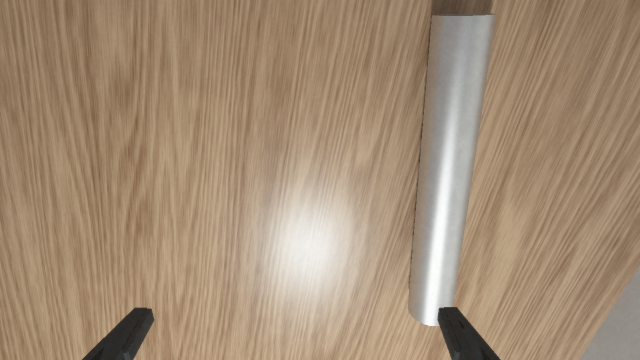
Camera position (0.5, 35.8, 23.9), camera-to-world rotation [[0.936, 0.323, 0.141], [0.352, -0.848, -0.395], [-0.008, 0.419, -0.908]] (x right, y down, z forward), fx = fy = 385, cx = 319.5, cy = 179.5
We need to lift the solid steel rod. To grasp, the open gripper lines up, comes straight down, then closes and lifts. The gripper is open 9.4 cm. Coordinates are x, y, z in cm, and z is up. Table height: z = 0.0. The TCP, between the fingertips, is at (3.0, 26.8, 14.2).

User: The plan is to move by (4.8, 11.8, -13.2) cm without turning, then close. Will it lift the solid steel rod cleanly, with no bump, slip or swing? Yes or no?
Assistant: No
